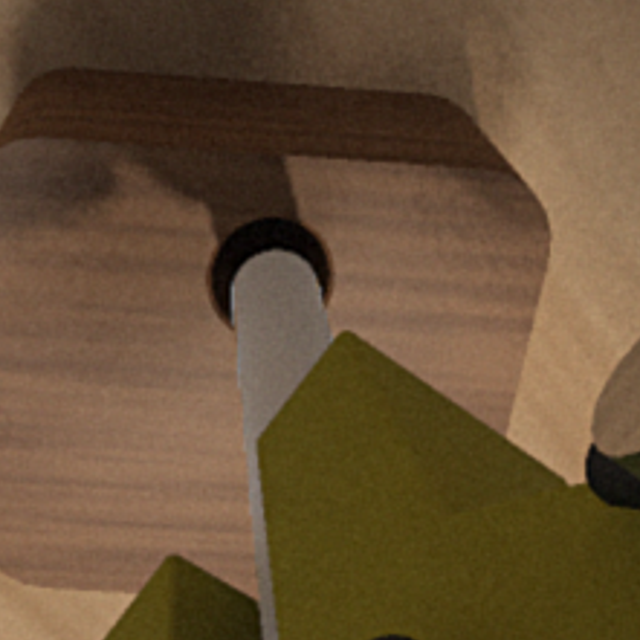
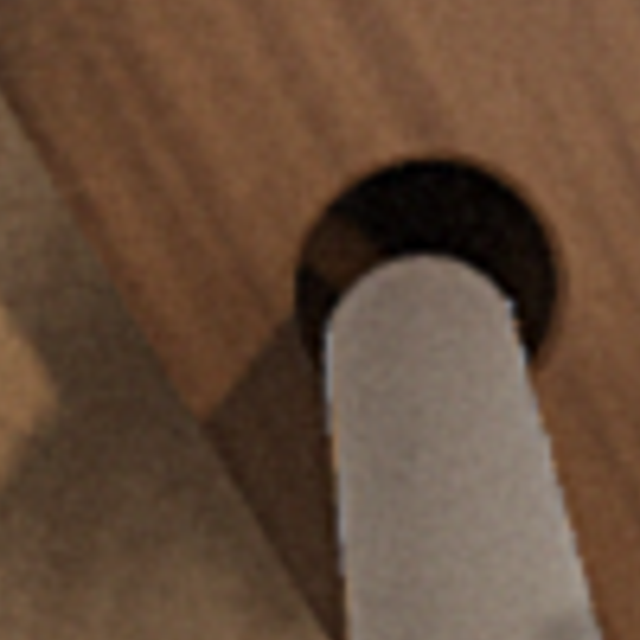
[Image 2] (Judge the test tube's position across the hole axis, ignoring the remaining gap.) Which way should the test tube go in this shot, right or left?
It should go right.
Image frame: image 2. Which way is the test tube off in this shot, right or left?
It's off to the left.
